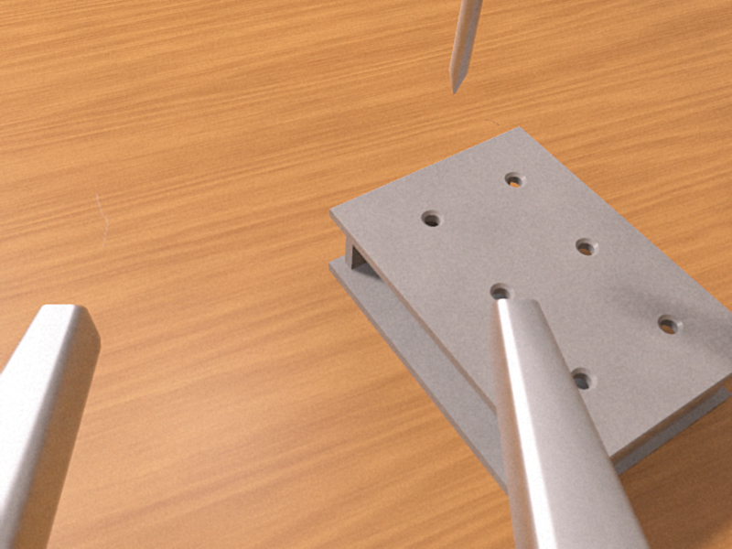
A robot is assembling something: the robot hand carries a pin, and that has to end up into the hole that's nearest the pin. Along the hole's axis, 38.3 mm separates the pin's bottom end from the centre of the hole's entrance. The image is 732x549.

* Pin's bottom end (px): (454, 93)
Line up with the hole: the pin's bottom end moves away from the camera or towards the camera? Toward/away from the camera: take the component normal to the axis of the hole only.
Away
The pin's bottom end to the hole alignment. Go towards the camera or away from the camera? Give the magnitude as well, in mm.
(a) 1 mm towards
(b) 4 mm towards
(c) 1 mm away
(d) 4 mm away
d
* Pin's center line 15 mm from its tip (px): (467, 25)
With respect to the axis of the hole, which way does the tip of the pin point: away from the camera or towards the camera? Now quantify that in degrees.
Away, 3°
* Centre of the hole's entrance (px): (432, 218)
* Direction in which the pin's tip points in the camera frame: [-0.06, 0.58, 0.81]
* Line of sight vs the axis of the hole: 44°
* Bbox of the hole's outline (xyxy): [424, 212, 440, 224]
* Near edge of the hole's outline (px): (431, 224)
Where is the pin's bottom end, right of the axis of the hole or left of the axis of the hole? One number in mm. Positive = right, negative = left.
0
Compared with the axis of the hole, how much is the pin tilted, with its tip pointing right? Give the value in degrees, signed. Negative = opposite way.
-1
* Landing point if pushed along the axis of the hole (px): (430, 229)
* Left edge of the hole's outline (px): (424, 217)
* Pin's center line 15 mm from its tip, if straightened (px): (466, 22)
